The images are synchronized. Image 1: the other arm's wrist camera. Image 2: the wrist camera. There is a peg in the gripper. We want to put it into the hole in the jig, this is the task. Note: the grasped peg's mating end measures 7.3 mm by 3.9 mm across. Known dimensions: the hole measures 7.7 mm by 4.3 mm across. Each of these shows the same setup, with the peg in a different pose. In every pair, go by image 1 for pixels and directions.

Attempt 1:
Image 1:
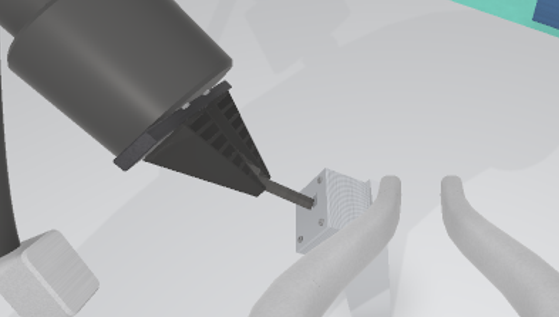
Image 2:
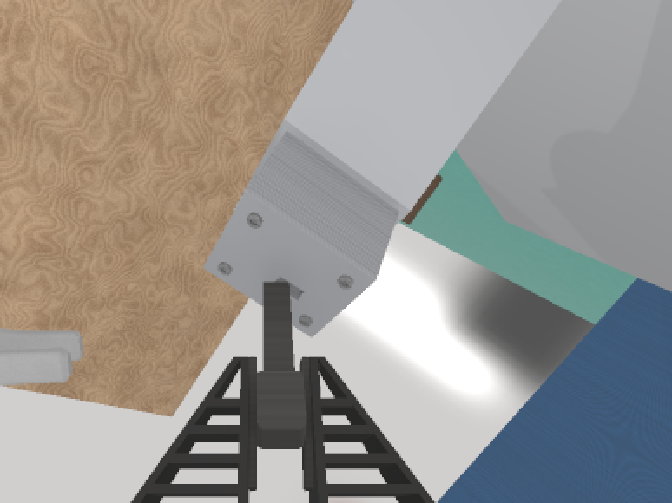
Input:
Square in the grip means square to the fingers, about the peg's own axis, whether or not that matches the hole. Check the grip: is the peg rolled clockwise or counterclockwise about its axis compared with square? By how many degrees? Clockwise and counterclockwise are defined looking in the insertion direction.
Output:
0 deg
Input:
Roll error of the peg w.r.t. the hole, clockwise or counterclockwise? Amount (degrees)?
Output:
27 deg counterclockwise
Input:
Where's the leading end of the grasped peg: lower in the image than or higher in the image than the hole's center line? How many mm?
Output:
2.5 mm lower
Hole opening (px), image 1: x=314, y=200

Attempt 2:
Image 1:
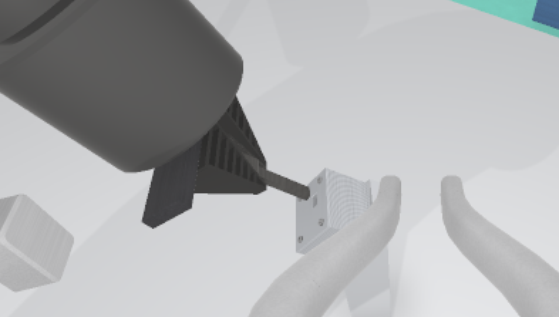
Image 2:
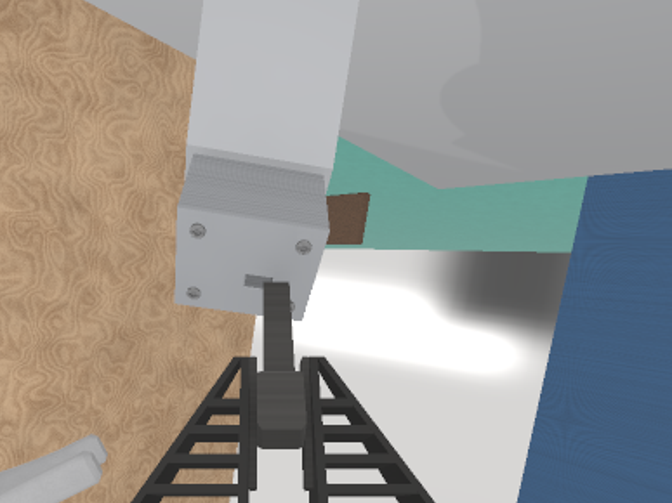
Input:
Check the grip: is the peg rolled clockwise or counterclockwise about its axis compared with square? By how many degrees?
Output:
0 deg
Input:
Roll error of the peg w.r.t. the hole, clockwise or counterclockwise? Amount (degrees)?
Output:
9 deg counterclockwise
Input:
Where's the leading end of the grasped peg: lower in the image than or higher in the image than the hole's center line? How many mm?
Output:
2.5 mm higher
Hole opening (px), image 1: x=314, y=200

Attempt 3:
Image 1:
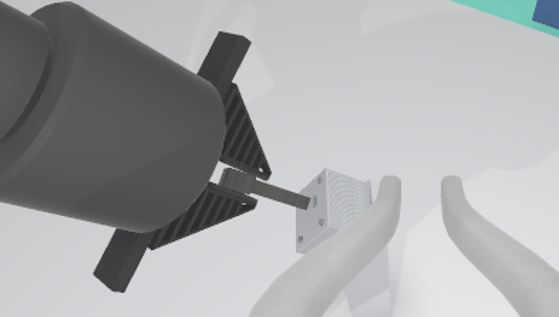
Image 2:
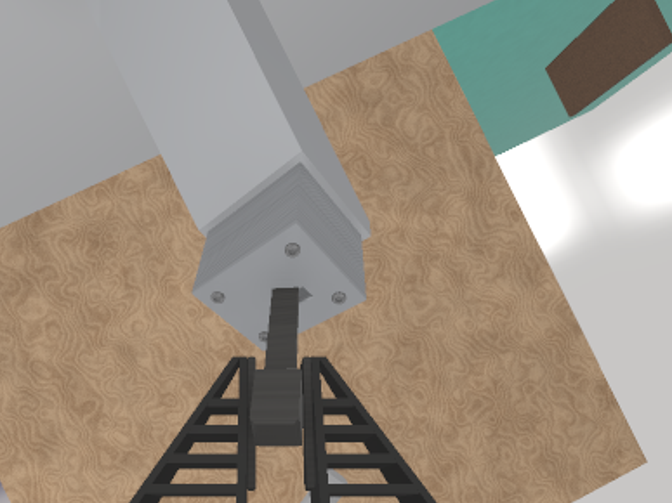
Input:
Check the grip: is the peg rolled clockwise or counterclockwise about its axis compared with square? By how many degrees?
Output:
7 deg counterclockwise
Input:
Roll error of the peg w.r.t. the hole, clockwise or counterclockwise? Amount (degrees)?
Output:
34 deg clockwise
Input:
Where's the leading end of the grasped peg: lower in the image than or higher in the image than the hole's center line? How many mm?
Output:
3.0 mm lower
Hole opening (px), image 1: x=314, y=200

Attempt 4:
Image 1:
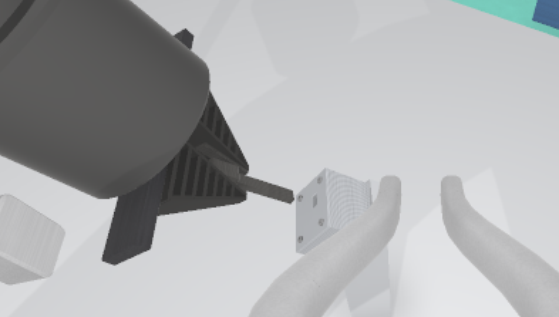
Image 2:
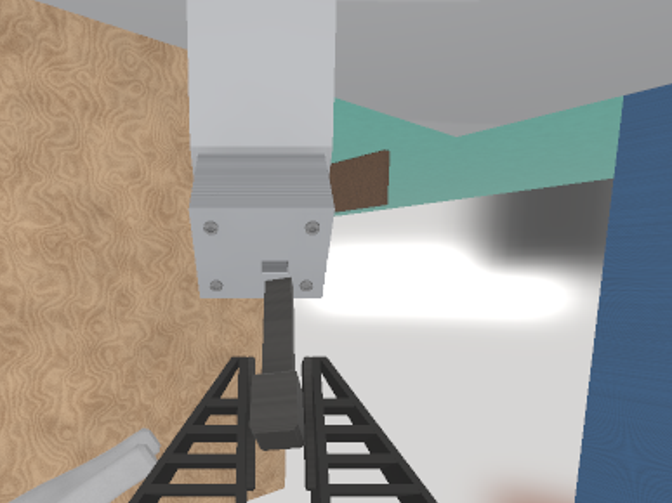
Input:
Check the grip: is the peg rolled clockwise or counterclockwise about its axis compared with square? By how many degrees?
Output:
13 deg counterclockwise
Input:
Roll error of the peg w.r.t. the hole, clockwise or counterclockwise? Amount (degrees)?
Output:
13 deg counterclockwise
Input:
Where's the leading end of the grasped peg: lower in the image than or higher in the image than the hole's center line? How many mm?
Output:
2.0 mm lower
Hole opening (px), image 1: x=314, y=200

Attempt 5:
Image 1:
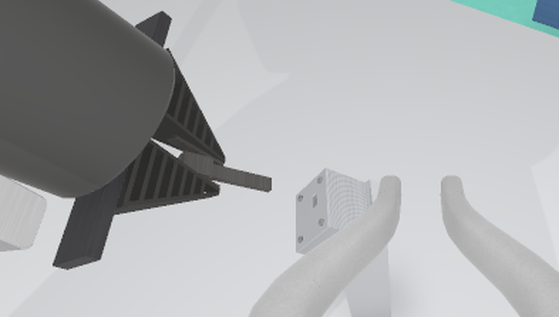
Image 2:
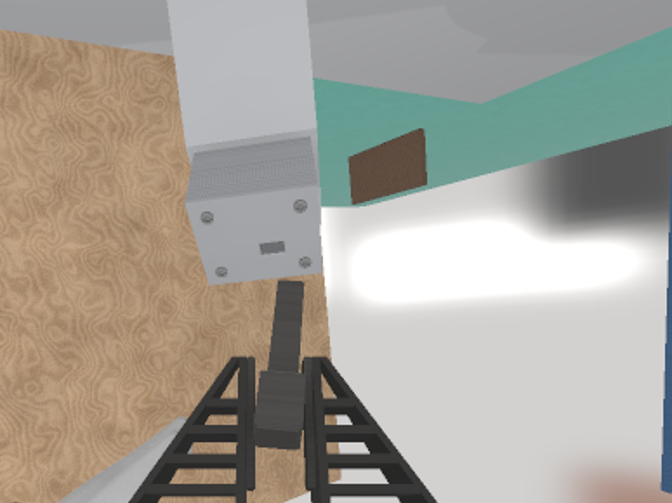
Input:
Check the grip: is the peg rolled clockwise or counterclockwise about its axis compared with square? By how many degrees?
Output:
0 deg
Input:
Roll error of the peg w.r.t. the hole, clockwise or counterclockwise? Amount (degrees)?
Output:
8 deg clockwise
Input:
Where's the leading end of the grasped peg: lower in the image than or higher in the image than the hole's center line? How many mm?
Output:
0.7 mm higher
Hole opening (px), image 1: x=314, y=200

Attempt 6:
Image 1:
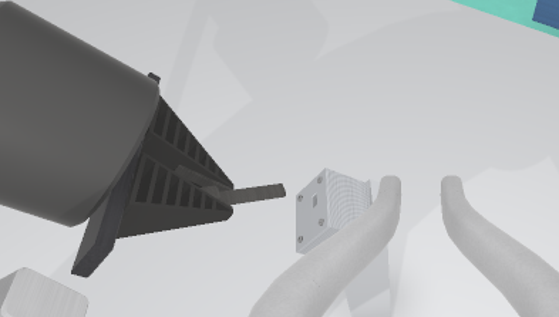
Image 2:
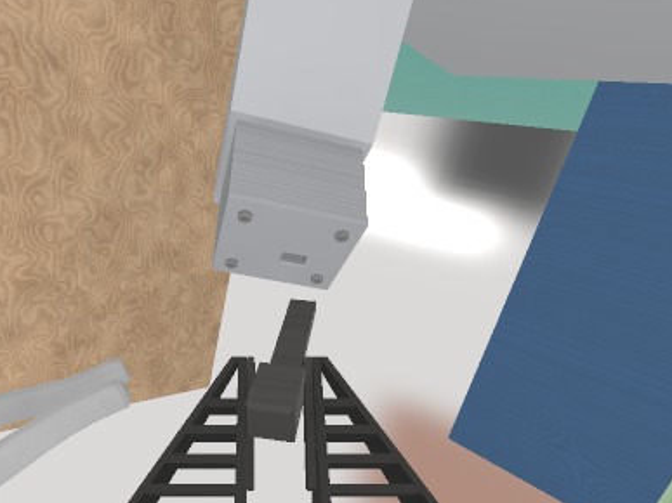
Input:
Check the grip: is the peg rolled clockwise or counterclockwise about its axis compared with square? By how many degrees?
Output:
2 deg counterclockwise
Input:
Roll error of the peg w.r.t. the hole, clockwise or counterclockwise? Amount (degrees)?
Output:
18 deg counterclockwise
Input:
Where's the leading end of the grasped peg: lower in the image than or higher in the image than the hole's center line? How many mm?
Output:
0.5 mm higher
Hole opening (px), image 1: x=314, y=200
